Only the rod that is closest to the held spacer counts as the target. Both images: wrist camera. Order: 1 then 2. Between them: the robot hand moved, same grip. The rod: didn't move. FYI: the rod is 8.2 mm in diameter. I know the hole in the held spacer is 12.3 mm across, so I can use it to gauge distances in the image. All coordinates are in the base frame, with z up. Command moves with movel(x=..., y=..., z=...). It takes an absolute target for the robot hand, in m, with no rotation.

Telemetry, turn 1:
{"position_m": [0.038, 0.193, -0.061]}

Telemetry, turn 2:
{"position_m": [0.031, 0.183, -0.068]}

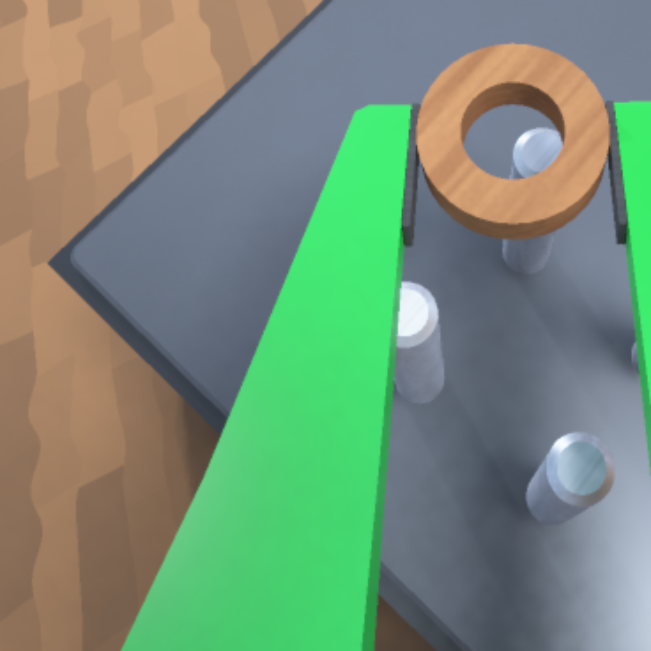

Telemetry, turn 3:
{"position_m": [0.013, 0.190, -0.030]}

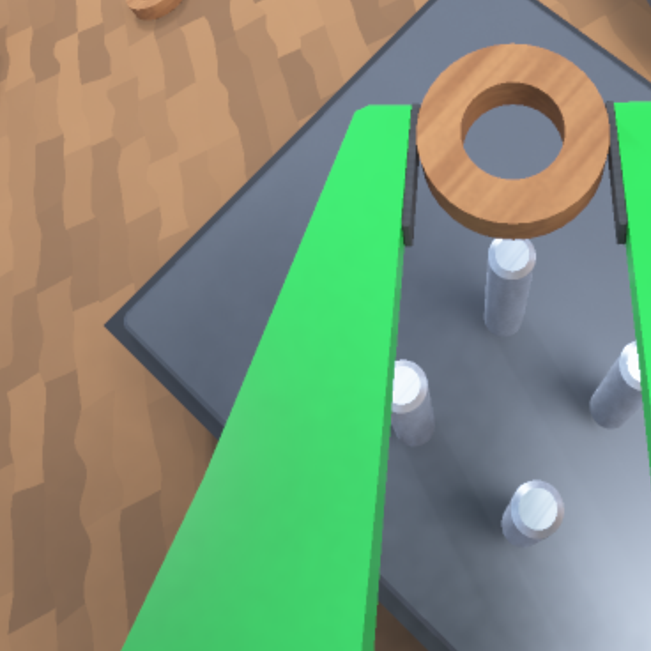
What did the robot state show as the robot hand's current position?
[0.013, 0.190, -0.030]
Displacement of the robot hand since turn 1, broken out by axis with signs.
[-0.025, -0.003, 0.031]
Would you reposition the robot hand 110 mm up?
movel(x=0.013, y=0.190, z=0.080)
